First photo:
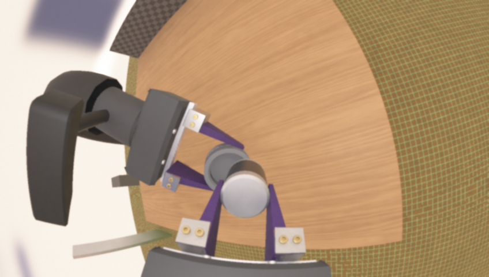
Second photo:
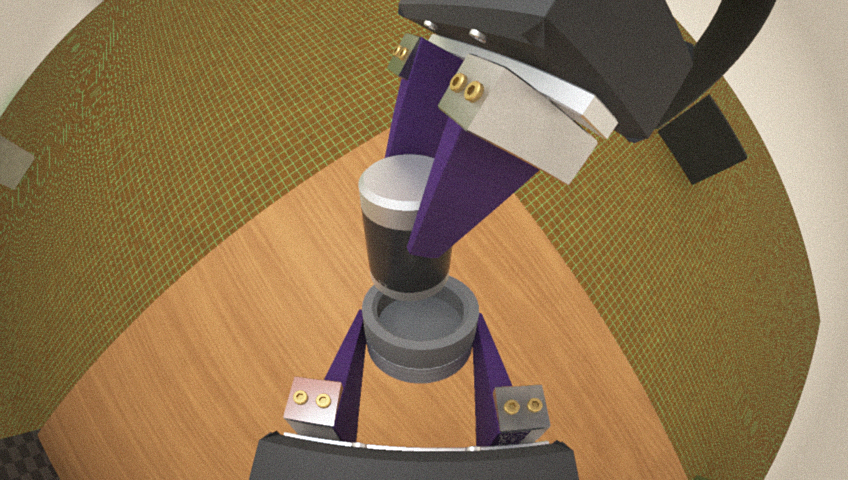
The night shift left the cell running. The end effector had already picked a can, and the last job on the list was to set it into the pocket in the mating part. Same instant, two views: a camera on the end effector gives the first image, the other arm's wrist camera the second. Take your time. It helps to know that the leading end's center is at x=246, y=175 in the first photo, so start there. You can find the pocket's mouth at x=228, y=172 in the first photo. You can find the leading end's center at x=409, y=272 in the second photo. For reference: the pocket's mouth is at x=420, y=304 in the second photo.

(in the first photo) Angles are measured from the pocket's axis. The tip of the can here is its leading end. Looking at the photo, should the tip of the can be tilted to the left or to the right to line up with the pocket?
To the left.

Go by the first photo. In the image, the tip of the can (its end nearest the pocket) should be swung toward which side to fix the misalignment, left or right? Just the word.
left

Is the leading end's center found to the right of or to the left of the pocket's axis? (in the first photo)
right

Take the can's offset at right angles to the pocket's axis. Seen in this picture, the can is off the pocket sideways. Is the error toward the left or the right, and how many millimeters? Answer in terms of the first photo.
Toward the right, 16.4 mm

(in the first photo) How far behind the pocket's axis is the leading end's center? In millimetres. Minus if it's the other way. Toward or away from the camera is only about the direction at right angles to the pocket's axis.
6.1

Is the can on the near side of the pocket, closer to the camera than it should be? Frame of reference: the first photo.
No

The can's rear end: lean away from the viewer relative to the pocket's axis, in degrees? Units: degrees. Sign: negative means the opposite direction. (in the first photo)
-8

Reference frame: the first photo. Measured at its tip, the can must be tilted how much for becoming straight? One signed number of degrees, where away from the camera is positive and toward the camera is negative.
-8°
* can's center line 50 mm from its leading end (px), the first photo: x=244, y=197
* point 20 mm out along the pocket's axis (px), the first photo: x=230, y=181
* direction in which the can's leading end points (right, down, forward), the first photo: [0.04, -0.13, 0.99]
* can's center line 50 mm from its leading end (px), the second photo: x=408, y=179
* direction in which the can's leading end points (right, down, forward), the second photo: [-0.02, 0.73, 0.68]
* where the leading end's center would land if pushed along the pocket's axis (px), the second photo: x=409, y=280
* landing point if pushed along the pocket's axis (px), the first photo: x=246, y=173

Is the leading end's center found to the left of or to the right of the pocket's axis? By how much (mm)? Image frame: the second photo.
left, 5.1 mm

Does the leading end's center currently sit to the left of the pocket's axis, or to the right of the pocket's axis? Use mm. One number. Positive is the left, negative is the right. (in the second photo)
5.1
